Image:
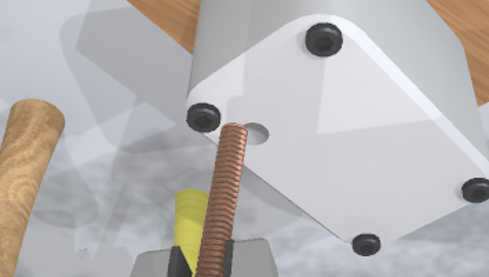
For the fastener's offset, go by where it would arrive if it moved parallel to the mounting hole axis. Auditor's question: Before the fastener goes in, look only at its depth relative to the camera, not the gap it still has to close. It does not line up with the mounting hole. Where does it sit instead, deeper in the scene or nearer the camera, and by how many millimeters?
Nearer the camera, 11.2 mm

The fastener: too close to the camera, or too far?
Too close

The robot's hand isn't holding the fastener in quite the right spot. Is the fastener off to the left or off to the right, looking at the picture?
It's off to the left.

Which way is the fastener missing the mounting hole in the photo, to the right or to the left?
It's missing it to the left.

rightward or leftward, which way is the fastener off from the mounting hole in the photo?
leftward

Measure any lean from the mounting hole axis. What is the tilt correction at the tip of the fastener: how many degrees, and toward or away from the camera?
10° away from the camera

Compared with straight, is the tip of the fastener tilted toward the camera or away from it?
The tip is tilted 10° toward the camera.

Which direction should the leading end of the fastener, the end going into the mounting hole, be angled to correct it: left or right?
left

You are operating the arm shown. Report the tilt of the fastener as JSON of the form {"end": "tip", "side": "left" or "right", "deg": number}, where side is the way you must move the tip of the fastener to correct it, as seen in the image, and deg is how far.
{"end": "tip", "side": "left", "deg": 4}
